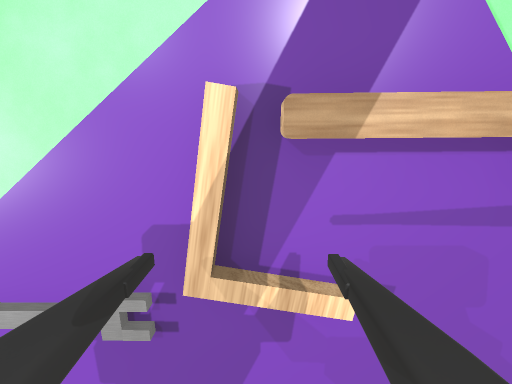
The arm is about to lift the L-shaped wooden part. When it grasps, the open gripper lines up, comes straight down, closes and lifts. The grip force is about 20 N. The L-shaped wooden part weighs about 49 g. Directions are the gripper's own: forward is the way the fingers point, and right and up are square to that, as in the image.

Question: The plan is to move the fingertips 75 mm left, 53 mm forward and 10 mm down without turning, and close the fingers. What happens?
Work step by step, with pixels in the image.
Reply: Open fingertips: [87, 236] and [208, 236]
Their height above the table: 2 mm
Way in: a finger hits the L-shaped wooden part at [211, 240].
Answer: A finger hits the L-shaped wooden part on the way in.

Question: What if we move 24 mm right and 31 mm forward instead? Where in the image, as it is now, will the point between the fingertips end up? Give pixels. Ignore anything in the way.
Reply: [280, 236]

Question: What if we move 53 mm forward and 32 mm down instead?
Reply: [246, 262]

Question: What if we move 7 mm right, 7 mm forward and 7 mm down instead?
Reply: [253, 265]

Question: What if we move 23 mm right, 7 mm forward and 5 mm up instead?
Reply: [281, 245]
